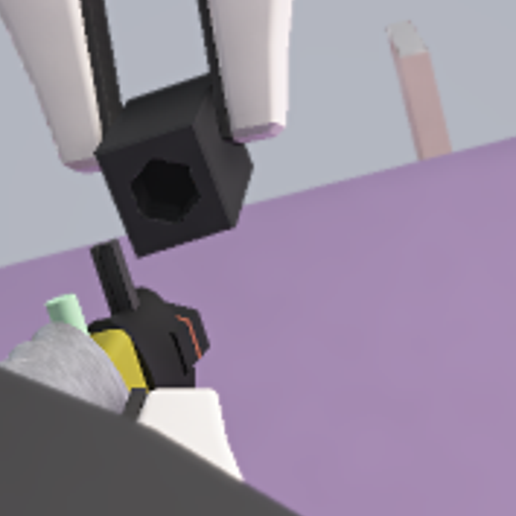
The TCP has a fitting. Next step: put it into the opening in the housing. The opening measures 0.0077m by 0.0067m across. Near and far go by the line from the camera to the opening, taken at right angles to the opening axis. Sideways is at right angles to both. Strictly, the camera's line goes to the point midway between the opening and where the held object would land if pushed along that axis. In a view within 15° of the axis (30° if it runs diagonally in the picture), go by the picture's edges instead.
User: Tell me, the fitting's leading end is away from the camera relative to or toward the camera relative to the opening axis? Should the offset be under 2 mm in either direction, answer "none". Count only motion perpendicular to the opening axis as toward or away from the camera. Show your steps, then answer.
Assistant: Tip at (173, 335), opening at (164, 191)
Gap along the axis ≈ 26.4 mm
Pushed straight in, it lands at (205, 244)
Its miss has a component of 34.5 px away from the camera
Scale that way ≈ 8.69 px/mm
Offset = 34.5 / 8.69 = 4.0 mm
Answer: Away

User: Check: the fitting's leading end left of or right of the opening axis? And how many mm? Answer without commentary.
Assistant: Right, 6.2 mm

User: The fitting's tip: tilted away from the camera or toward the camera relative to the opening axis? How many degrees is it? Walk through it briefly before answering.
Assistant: Tip at (173, 335)
20 mm back along its center line: (115, 396)
If it were straight, that would be at (142, 427)
The difference has a component of 16.7 px toward the camera
At about 10.89 px/mm, that's 16.7 / 10.89 = 1.5 mm
Its back end leans asin(1.5 / 20) = 4° that way, so its tip points away from the camera
Answer: Away, 4°

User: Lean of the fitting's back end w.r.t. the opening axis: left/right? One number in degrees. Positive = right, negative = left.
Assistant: -9

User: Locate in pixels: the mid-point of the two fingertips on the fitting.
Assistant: (66, 426)

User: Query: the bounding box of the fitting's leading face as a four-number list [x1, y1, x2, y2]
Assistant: [138, 300, 209, 370]

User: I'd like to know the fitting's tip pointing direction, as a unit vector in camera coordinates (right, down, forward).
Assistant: [0.16, -0.24, 0.96]

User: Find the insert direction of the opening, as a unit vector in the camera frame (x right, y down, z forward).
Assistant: [0.05, -0.37, 0.93]

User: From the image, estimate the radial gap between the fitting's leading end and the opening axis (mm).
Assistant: 7.3 mm
